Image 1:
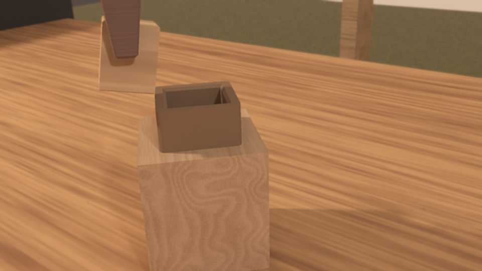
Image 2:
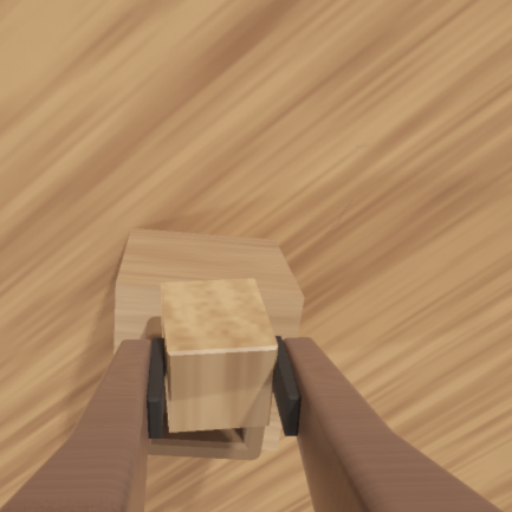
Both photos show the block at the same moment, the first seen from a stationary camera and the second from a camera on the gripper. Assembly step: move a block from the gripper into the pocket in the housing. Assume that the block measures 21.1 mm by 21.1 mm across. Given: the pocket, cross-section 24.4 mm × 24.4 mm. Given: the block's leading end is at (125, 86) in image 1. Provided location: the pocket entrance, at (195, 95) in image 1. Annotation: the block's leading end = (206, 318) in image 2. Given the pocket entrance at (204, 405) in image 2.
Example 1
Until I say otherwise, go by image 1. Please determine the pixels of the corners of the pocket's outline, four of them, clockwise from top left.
(165, 89), (220, 84), (228, 102), (167, 107)
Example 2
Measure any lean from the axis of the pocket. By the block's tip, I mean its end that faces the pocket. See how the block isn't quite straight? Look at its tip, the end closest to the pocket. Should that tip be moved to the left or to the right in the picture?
Right
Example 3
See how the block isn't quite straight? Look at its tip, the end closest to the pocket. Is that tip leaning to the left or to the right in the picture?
Left
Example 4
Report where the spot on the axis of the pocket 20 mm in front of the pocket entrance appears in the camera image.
(192, 48)
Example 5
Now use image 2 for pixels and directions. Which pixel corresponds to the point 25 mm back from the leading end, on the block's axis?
(220, 388)
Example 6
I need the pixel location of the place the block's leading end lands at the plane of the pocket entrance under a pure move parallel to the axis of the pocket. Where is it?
(205, 307)
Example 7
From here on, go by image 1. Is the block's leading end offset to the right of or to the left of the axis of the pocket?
Left
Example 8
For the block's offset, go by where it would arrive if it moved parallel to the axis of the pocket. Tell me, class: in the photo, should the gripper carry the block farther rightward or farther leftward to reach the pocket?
It should carry it farther rightward.
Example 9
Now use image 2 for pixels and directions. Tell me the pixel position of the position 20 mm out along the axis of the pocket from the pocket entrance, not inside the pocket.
(207, 450)
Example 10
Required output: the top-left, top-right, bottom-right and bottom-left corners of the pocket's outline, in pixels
(161, 361), (256, 368), (244, 445), (156, 440)
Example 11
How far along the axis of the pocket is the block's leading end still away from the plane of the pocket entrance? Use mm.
6.8 mm
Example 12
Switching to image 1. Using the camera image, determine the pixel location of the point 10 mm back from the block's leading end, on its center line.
(127, 62)
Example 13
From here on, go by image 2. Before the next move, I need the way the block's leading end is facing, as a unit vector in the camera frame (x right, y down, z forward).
[-0.11, -0.60, 0.79]
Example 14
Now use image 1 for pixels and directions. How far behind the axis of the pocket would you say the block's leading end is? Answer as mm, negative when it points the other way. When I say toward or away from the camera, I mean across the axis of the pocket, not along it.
-2.3
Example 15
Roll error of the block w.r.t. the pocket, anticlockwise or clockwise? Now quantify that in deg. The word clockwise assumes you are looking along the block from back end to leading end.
Anticlockwise, 5°
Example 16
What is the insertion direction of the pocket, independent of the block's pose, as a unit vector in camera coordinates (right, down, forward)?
[0.03, 0.92, 0.39]
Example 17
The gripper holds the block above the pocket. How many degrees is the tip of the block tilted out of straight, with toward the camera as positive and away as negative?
+5°
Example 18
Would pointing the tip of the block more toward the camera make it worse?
Yes
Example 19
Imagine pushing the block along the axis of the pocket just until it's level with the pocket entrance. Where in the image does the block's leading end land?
(127, 102)
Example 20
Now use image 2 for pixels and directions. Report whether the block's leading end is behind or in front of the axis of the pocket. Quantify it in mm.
In front, 28.0 mm
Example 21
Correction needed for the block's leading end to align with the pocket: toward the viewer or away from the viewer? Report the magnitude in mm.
Away, 28.0 mm
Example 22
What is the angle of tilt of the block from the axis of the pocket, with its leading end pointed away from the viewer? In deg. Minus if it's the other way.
-11
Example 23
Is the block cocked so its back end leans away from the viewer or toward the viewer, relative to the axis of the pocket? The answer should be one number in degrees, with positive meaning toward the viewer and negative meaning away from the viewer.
-11
